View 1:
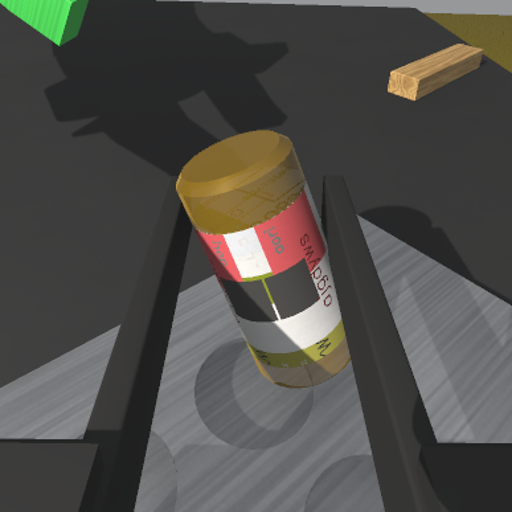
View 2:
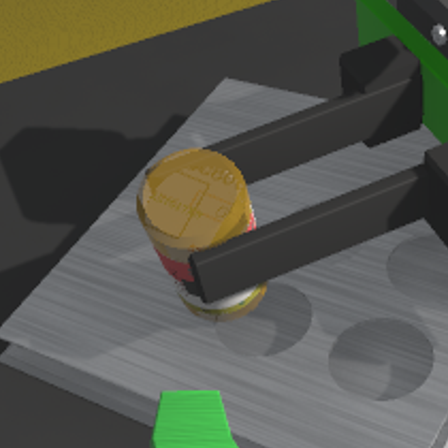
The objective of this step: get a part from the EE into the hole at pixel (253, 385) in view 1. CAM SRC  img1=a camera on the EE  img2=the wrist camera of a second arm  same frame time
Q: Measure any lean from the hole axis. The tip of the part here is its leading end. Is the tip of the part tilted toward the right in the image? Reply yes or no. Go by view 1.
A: yes
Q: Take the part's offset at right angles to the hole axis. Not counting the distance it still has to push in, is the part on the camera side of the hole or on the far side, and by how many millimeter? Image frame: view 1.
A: On the far side, 7.0 mm.
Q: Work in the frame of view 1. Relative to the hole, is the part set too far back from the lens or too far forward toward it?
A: Too far back from the lens, 7.0 mm.
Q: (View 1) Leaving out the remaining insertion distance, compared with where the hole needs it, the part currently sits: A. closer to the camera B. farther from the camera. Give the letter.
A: B
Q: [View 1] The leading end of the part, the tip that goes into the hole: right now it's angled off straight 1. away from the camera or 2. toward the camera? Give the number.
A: 2
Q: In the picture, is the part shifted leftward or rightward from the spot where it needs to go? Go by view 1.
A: It's shifted rightward.
